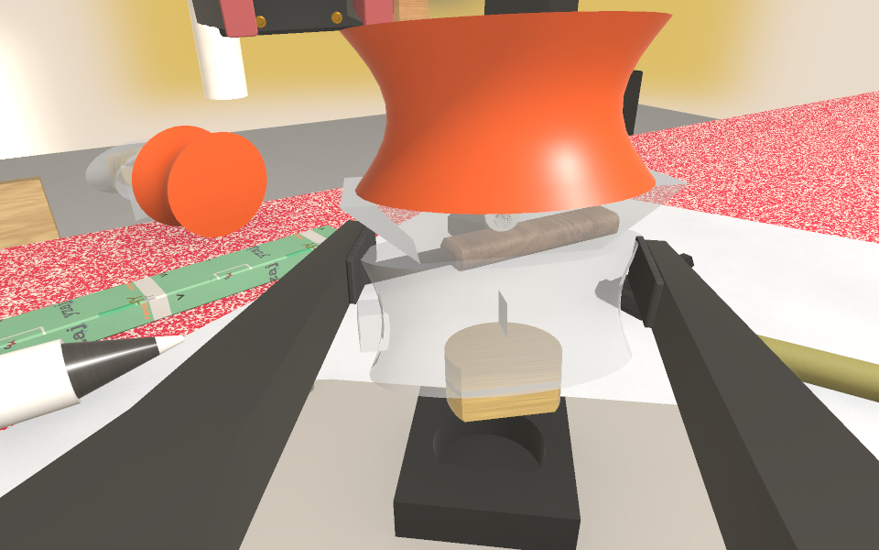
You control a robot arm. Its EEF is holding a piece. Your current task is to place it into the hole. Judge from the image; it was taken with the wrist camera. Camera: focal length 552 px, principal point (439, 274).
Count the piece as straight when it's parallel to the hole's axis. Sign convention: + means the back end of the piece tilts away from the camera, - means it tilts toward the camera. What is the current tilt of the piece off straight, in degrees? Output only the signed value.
+6
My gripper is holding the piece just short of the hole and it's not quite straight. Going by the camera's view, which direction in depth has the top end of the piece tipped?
Away from the camera
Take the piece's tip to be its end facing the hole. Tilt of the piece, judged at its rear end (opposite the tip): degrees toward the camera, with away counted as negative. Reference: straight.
-6°
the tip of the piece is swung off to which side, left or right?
right
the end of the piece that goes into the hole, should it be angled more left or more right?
left
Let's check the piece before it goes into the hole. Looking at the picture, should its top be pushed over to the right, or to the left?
Right
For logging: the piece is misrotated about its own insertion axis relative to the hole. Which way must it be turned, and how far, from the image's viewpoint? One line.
clockwise 14 degrees
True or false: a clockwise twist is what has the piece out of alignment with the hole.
False
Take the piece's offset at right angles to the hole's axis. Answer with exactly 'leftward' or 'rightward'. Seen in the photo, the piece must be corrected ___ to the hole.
leftward
